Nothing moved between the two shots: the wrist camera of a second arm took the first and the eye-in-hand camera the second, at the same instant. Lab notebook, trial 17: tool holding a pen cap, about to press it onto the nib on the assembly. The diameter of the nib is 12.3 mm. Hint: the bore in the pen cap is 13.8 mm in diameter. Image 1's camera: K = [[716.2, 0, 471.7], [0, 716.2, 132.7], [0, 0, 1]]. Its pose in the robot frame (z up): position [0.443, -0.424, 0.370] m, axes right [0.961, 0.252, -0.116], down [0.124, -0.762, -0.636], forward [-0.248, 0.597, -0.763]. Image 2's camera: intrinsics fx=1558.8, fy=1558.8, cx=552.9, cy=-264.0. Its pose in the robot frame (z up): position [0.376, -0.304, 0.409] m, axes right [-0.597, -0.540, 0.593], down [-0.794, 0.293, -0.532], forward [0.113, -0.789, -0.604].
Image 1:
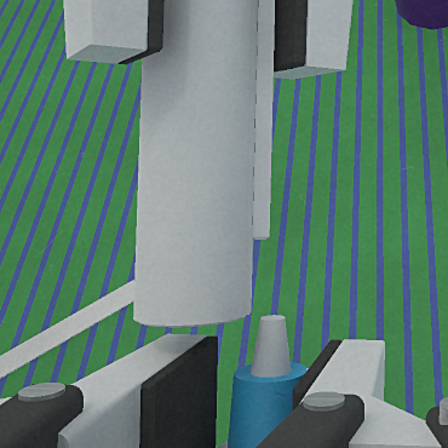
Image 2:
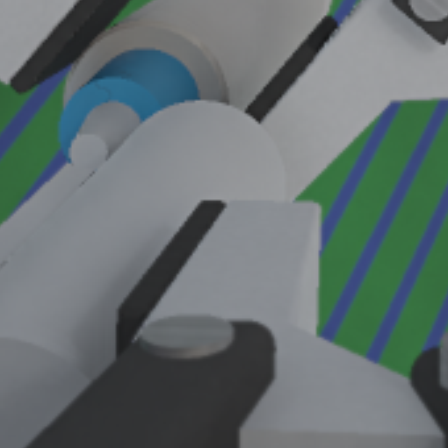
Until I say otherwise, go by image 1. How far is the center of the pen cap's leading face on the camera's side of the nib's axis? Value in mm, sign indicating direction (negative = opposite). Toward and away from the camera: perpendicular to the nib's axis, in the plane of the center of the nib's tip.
1.5
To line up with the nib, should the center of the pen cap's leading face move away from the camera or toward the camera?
Away
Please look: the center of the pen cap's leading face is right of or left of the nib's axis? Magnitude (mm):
Left, 11.5 mm
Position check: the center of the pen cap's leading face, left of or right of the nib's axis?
Left
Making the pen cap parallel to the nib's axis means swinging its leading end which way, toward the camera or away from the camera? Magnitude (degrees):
Away, 1°
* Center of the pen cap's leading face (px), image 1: (193, 315)
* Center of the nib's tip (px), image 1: (272, 317)
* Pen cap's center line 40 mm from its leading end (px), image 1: (201, 51)
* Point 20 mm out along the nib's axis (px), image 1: (276, 189)
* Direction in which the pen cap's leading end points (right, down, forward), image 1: [-0.01, 1.00, -0.05]
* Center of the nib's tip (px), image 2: (88, 152)
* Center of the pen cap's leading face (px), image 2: (201, 184)
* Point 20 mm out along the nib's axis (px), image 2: (18, 214)
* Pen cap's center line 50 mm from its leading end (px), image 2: (25, 422)
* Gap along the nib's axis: 1.1 mm
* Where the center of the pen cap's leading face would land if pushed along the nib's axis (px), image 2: (204, 181)
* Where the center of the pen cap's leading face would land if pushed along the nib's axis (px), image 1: (193, 323)
